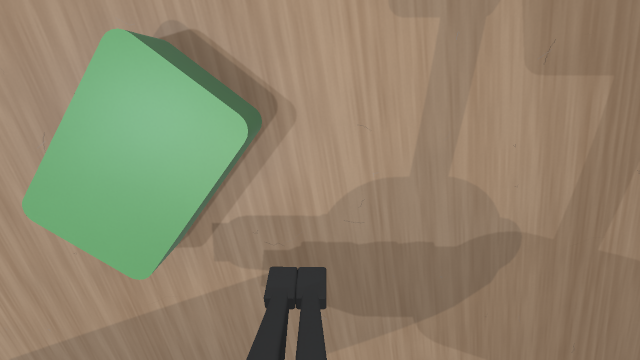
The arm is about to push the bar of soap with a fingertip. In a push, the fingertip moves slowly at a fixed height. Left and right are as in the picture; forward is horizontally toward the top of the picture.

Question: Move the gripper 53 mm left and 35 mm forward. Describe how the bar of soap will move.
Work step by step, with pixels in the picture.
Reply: The push goes from (298, 272) to (152, 190).
In the picture, it goes mostly left.
The center of mass is at (148, 162). Projected to the push's height, it's at (139, 167).
The push's line passes below the center of mass.
Pushing left, below the center of mass, turns it clockwise.
Answer: It slides, and turns clockwise by about 20° (seen from above).

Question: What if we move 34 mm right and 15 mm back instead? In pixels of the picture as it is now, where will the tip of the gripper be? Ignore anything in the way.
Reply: (379, 302)

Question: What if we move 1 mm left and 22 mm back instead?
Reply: (296, 315)
